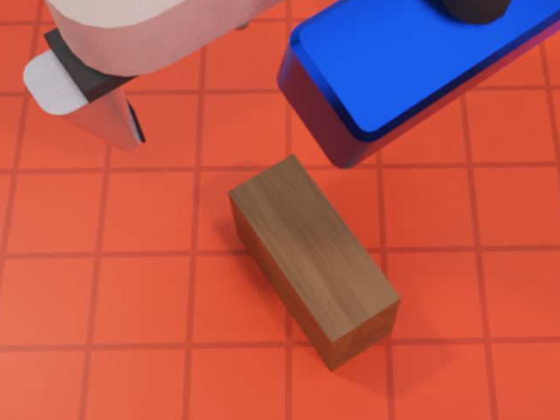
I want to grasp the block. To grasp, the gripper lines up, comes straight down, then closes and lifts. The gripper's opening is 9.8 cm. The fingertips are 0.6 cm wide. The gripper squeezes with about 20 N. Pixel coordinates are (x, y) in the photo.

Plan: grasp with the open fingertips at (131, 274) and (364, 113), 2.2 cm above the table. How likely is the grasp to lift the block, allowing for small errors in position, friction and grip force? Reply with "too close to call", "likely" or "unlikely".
too close to call
